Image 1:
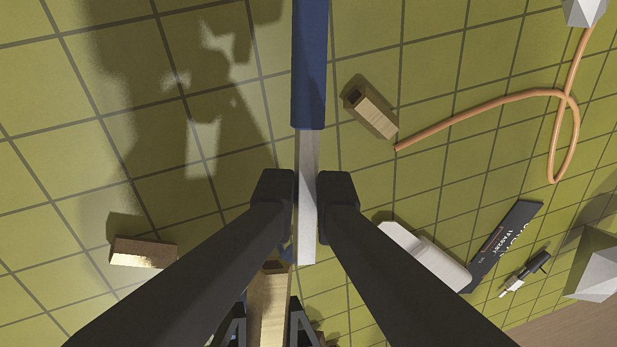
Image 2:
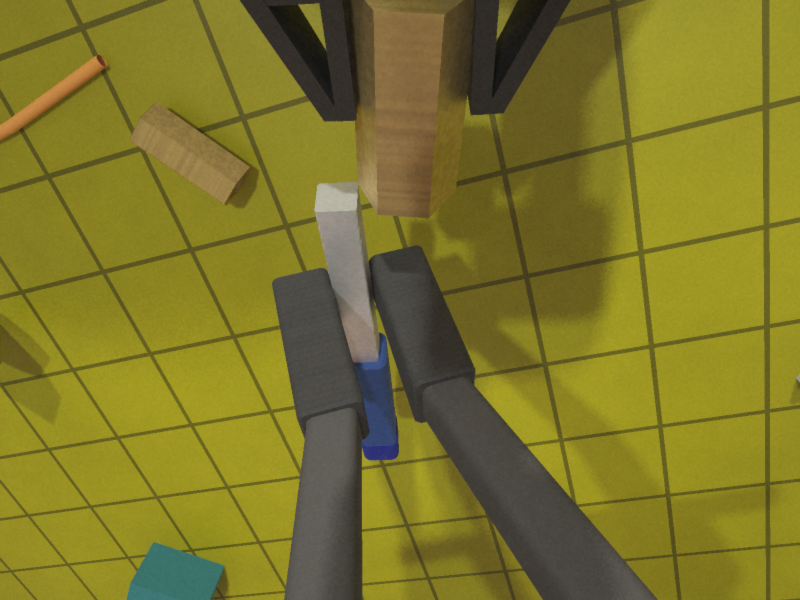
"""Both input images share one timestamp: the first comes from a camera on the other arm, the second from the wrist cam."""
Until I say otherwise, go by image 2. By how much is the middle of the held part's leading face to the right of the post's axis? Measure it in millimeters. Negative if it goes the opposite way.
+10.7
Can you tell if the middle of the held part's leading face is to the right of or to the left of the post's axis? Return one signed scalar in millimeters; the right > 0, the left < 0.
+10.7
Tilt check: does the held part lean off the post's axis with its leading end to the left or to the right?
Left
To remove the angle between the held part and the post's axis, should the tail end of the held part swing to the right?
No
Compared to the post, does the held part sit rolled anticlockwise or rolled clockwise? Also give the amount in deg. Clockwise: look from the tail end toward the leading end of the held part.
Clockwise, 5°
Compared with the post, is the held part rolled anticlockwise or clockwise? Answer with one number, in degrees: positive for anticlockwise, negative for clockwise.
-5
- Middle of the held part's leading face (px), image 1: (271, 264)
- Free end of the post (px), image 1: (304, 260)
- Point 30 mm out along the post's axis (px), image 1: (302, 342)
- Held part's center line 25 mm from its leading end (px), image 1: (266, 334)
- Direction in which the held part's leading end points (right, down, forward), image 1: [0.09, -0.98, -0.19]
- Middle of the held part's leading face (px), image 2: (406, 188)
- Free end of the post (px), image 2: (336, 196)
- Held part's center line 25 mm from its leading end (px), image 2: (411, 26)
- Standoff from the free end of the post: 0.6 mm
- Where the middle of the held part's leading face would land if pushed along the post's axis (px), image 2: (406, 191)
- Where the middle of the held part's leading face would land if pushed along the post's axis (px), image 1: (271, 262)
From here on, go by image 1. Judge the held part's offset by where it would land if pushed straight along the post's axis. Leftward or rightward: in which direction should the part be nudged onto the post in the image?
Rightward
